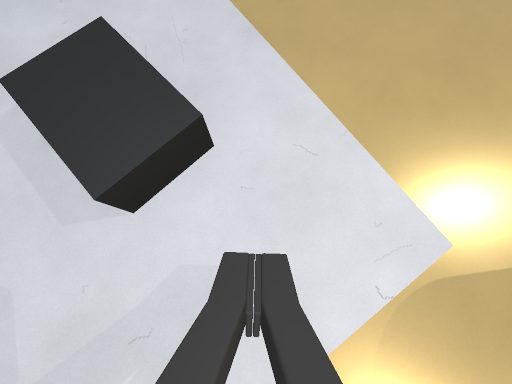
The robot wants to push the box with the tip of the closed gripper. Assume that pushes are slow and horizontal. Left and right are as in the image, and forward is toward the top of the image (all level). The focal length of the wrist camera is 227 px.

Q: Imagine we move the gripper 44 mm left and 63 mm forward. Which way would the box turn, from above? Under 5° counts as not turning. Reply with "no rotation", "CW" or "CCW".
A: CCW

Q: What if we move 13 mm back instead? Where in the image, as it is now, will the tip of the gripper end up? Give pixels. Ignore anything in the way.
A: [254, 302]

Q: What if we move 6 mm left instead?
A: [237, 265]

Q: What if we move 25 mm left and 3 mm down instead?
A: [189, 264]
